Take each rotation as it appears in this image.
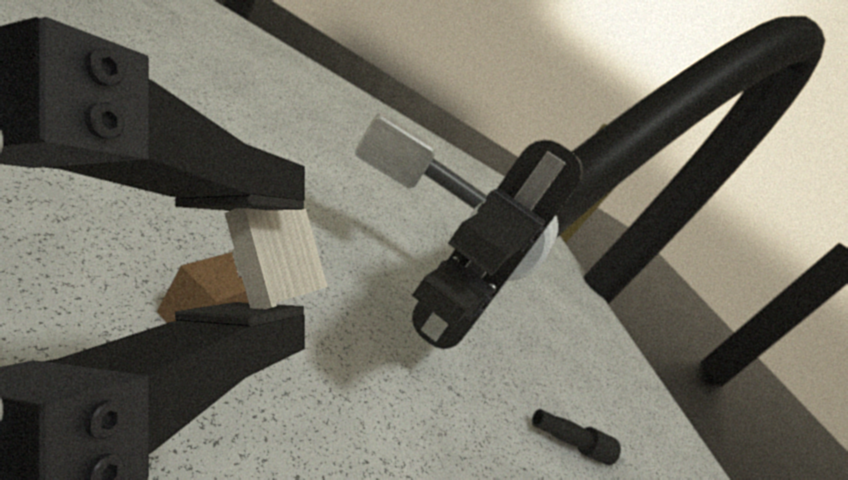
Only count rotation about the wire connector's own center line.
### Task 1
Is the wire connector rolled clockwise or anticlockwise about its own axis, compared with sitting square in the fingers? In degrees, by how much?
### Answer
16 degrees anticlockwise
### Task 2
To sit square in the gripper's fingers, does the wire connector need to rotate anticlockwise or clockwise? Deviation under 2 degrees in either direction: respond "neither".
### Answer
Clockwise
